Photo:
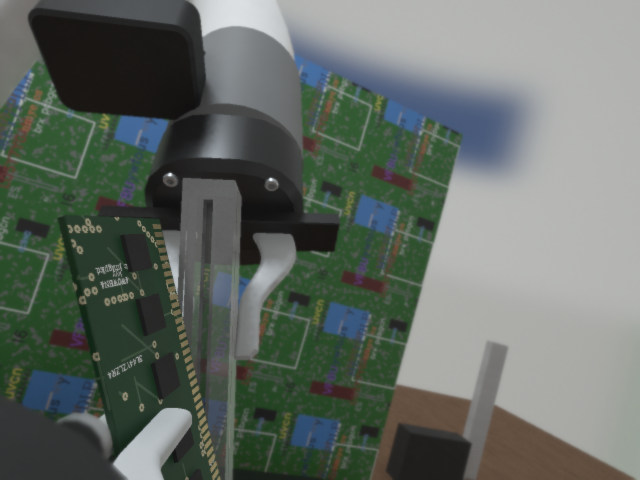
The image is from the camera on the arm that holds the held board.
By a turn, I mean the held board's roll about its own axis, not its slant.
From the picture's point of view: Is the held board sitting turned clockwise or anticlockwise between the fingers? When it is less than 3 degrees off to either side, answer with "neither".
Anticlockwise
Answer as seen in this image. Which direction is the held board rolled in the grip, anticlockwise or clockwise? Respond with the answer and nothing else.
Anticlockwise
